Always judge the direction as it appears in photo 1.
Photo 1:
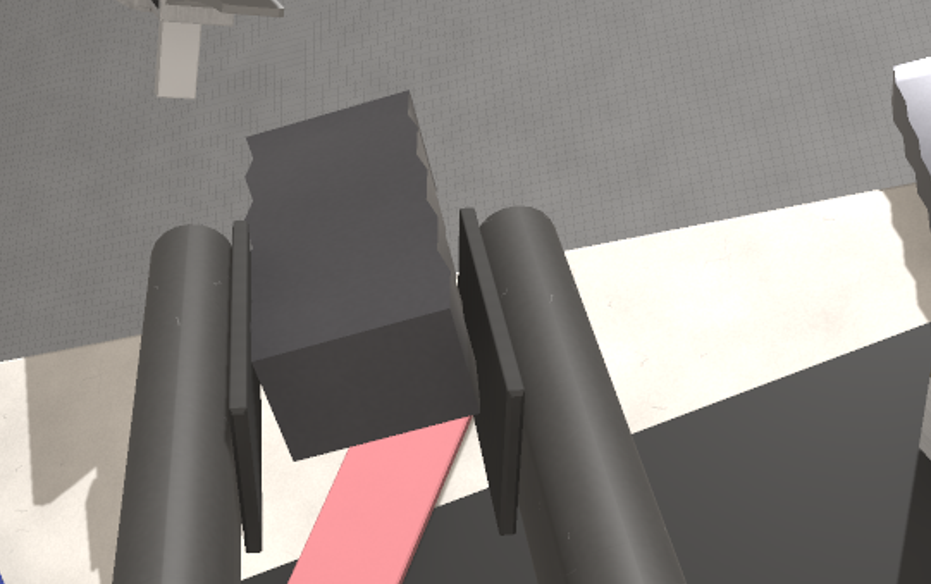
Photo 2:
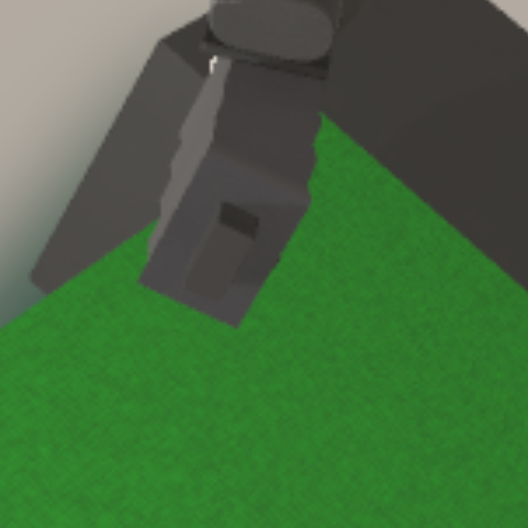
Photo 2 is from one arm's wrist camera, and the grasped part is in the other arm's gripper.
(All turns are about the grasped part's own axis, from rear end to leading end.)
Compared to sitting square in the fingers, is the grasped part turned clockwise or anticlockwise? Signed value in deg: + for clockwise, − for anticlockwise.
-14

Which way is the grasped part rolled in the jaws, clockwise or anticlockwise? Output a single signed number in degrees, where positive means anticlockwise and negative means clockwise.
14
